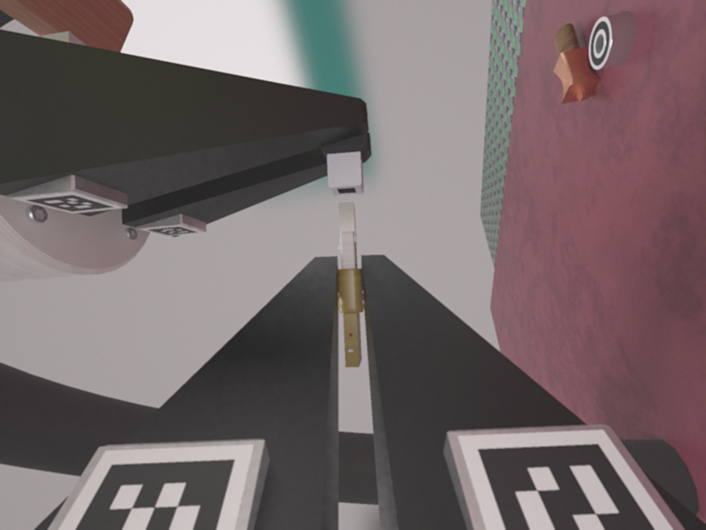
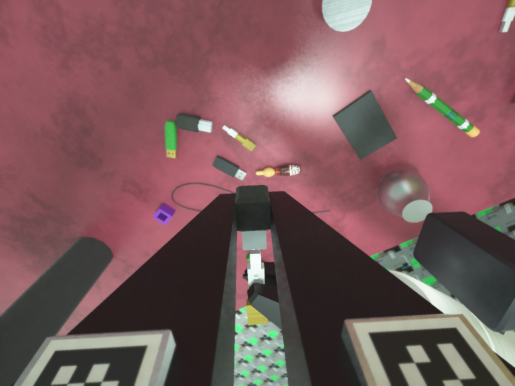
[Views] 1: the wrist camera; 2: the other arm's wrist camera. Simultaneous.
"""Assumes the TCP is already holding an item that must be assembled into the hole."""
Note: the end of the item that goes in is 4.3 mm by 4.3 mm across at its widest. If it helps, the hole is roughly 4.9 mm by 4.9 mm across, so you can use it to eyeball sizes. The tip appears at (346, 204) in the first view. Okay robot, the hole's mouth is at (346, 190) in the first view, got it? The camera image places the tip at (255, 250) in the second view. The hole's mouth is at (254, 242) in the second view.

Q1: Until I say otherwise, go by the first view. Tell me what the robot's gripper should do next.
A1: It's lined up and straight, so guide it straight in.
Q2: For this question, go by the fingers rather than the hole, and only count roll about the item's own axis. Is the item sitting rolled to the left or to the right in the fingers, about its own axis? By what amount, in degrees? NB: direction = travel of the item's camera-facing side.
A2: 6 deg left
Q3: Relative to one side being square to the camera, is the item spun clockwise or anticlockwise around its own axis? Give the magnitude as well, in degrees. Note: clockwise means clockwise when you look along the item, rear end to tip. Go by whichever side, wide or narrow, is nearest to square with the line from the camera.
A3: Unclear from this view: probably between 1 deg anticlockwise and 33 deg anticlockwise. I'd look again from closer, or from another side.
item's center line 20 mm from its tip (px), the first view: (349, 272)
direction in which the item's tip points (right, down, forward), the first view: [-0.05, -1.00, 0.07]
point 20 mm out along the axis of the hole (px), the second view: (256, 278)
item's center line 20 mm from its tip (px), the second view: (256, 284)
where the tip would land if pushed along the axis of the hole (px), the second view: (254, 243)
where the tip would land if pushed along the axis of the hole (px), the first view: (346, 190)
